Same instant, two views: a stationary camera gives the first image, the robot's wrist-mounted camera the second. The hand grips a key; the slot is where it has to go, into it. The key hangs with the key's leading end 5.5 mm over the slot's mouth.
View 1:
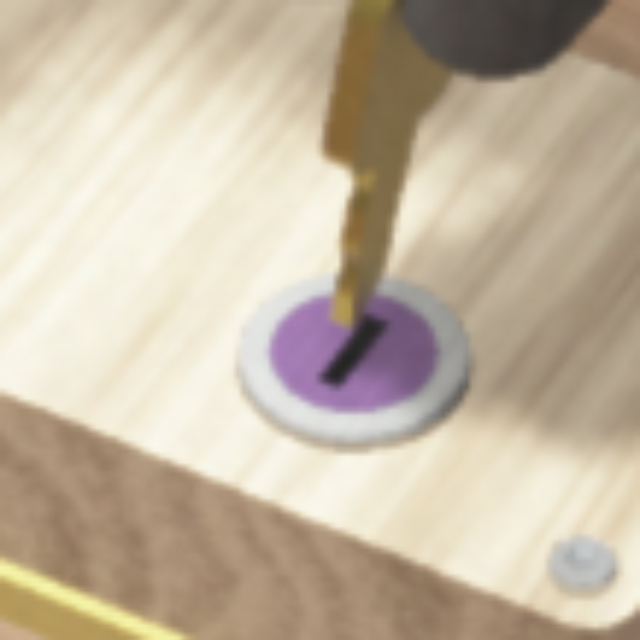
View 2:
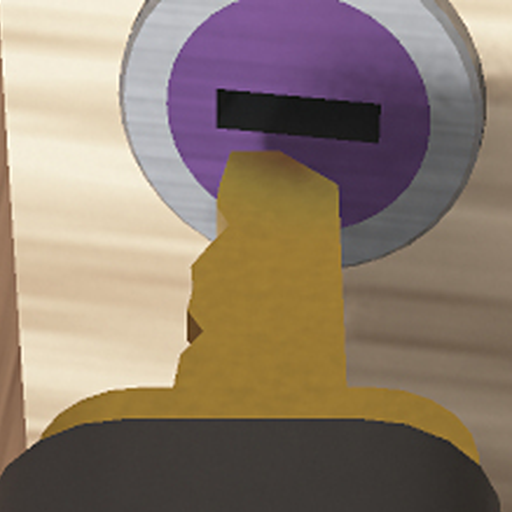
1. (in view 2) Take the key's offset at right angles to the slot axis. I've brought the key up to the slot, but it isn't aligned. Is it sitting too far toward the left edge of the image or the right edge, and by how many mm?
The left edge, 1 mm
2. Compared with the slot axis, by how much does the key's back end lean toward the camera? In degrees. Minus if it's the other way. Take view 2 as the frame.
-2
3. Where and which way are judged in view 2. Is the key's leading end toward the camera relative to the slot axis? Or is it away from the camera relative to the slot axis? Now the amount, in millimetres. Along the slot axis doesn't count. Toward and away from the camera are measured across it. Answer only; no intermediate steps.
0 mm
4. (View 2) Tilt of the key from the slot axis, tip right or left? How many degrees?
Left, 11 degrees
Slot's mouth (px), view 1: [353, 351]
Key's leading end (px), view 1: [347, 316]
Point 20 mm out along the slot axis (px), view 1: [356, 181]
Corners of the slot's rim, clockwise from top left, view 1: [366, 313], [391, 323], [340, 390], [315, 380]
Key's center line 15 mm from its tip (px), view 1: [377, 175]
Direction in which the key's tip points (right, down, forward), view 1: [-0.19, 0.68, 0.71]
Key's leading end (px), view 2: [255, 166]
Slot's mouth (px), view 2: [297, 115]
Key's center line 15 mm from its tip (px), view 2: [256, 348]
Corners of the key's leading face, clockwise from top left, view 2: [230, 150], [279, 150], [279, 181], [230, 181]
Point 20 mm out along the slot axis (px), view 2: [233, 319]
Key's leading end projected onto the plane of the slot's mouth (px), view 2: [272, 114]
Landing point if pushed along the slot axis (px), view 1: [346, 362]
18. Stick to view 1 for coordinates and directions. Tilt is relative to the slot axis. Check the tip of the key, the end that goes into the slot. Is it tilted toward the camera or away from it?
Toward the camera
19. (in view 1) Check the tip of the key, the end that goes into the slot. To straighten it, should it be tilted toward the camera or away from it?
Away from it
